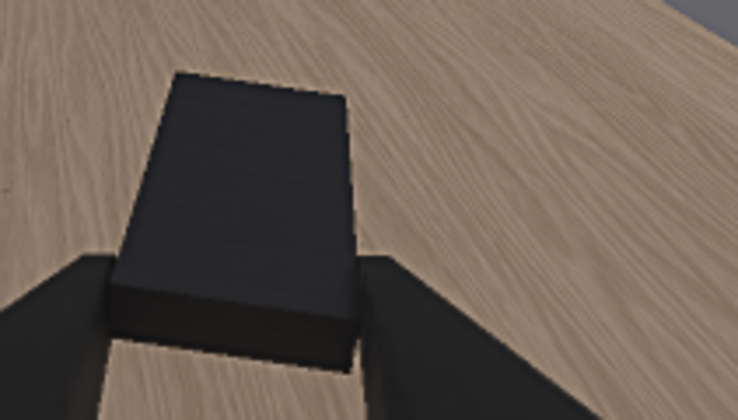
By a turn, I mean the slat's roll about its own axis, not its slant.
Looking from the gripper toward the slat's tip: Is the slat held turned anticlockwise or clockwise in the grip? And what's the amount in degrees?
8 deg clockwise

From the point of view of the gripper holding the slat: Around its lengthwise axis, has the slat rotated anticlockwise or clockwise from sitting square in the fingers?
Clockwise
